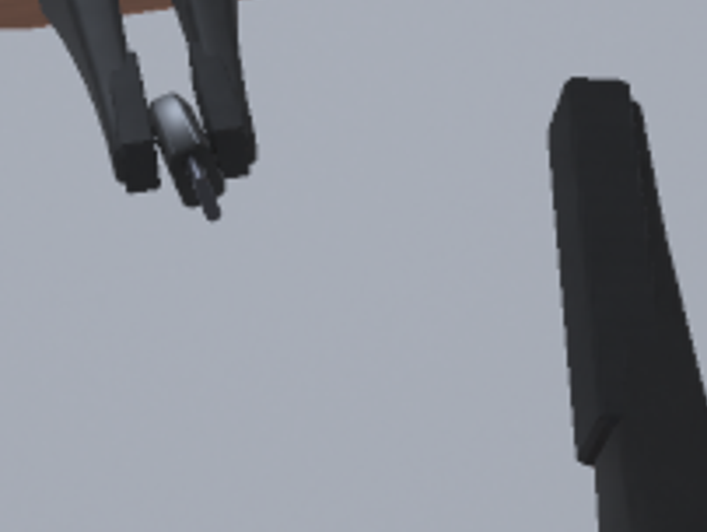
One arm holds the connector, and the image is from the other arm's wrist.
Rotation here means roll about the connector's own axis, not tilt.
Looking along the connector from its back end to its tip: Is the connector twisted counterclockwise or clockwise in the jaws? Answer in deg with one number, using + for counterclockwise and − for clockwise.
-13
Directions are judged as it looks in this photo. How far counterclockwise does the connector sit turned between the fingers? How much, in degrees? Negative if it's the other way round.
13
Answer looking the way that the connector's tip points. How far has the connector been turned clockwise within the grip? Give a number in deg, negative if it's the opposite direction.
13
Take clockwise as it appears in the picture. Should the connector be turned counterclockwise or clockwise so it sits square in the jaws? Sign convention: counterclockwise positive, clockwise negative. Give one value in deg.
-13
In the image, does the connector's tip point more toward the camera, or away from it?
Toward
